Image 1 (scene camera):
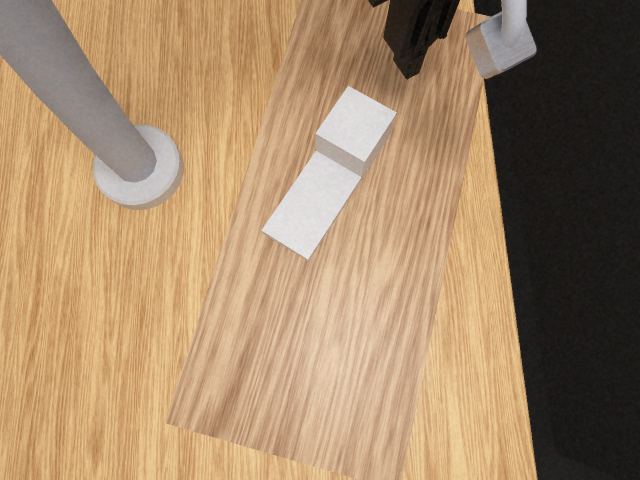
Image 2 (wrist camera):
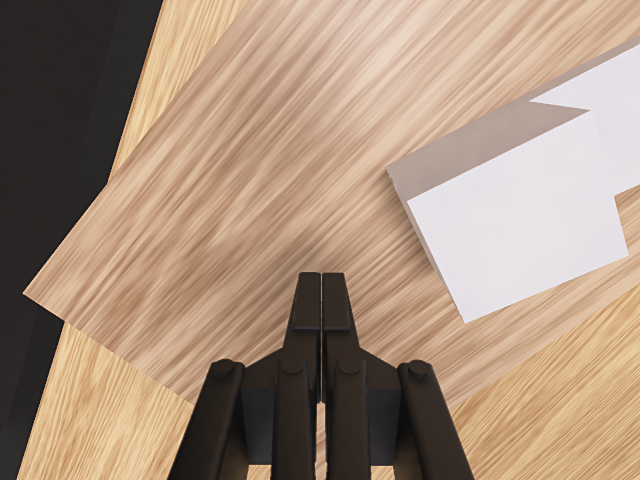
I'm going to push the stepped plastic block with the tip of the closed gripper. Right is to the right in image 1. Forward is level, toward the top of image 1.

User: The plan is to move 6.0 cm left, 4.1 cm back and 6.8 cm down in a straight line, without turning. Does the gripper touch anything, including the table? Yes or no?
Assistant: Yes
